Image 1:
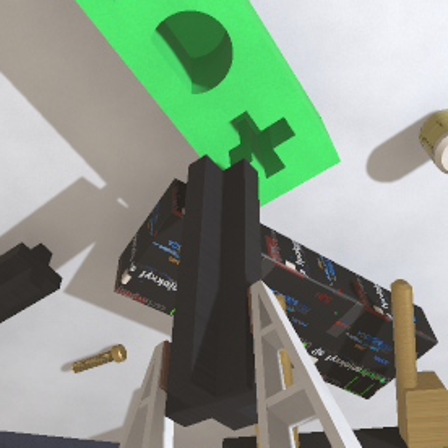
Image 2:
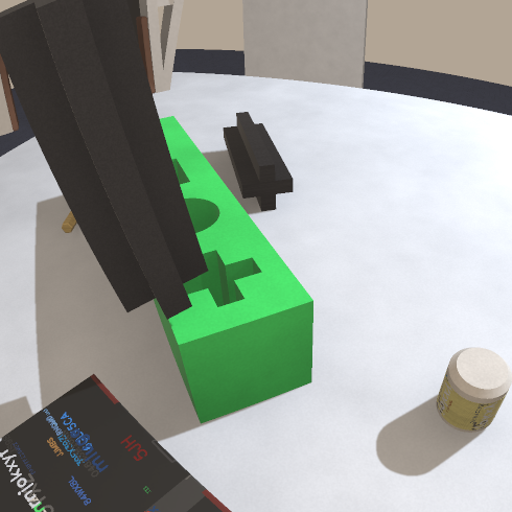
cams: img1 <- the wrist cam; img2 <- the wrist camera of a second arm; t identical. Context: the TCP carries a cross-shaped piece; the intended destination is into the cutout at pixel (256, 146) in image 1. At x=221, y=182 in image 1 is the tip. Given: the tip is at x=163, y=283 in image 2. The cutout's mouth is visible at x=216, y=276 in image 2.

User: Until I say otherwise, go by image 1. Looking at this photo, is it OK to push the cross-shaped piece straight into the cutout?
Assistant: No. Tilt the cross-shaped piece's rear end 6° right and 9° toward the camera, pivoting on its tip. Twist it 5° clockwise, as seen from its rear end. Move the cross-shaped piece 14 mm right and 9 mm toward the camera. Then slide it straight in.
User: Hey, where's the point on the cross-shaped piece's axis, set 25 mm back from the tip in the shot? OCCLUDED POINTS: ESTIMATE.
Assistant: x=219, y=235
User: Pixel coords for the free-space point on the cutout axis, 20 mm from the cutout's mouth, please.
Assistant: x=263, y=175
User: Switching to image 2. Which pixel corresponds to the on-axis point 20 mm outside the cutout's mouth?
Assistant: x=209, y=220
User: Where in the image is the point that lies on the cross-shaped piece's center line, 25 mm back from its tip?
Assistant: x=134, y=217
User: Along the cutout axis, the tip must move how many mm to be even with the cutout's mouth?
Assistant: 5 mm
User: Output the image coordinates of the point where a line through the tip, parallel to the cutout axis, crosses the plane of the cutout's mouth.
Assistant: x=166, y=296
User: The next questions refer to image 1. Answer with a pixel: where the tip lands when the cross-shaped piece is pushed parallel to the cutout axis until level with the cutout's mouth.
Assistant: x=221, y=174
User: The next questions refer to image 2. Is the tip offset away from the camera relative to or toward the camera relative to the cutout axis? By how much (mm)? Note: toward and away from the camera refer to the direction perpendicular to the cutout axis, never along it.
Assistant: 5 mm toward
